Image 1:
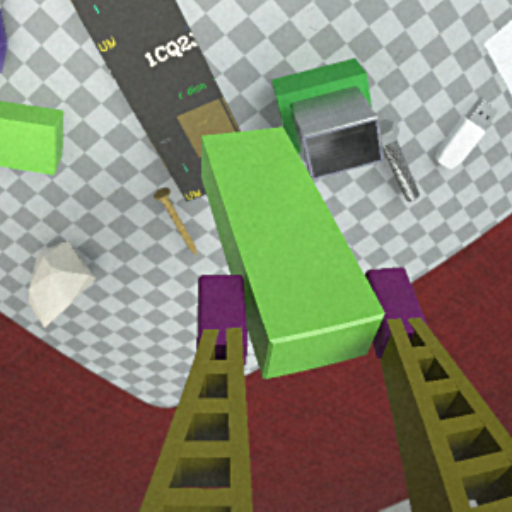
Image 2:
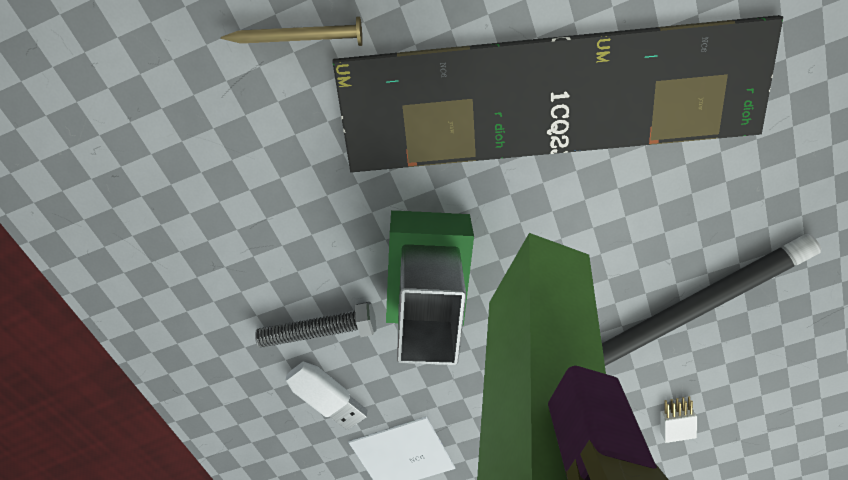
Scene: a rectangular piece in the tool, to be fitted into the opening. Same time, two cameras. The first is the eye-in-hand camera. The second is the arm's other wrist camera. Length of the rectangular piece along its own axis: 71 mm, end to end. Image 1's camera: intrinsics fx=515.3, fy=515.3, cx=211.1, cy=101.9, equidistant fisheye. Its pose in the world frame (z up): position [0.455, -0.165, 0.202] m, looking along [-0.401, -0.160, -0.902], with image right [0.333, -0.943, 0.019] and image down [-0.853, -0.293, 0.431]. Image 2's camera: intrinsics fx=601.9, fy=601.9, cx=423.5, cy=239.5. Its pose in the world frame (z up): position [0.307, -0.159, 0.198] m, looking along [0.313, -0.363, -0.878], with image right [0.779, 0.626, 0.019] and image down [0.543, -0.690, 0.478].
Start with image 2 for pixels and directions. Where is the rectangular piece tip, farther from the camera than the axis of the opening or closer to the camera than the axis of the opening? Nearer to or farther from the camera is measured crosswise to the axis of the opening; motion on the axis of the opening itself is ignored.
closer
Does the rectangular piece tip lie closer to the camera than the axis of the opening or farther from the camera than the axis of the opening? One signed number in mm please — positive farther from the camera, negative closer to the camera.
-27.8
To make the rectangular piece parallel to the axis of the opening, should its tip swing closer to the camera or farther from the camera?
farther
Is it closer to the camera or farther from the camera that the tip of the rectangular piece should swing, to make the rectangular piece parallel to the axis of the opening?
farther
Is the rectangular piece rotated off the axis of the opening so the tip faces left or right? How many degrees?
right, 10°
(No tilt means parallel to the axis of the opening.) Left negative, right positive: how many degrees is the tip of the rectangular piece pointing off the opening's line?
10°
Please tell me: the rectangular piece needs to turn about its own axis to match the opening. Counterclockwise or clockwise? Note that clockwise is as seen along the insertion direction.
counterclockwise
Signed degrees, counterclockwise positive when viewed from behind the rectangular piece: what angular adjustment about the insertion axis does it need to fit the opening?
+16
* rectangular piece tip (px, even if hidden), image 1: x=241, y=151
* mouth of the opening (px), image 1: x=344, y=149
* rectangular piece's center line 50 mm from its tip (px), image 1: x=293, y=275
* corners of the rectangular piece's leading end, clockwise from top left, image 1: x=203, y=136, x=279, y=127, x=275, y=165, x=203, y=174
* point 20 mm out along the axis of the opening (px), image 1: x=358, y=180
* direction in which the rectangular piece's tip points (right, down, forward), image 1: [-0.20, -0.51, 0.84]
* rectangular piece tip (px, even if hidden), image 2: x=537, y=277
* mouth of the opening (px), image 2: x=430, y=328
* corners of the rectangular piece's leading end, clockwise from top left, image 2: x=530, y=234, x=585, y=253, x=542, y=316, x=492, y=299
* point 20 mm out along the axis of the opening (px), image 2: x=432, y=371
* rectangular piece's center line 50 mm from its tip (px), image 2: x=541, y=446
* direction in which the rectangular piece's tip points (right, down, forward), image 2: [0.13, -0.59, 0.80]
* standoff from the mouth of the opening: 22.9 mm
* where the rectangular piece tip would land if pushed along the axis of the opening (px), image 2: x=522, y=235
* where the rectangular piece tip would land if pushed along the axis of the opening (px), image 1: x=236, y=117
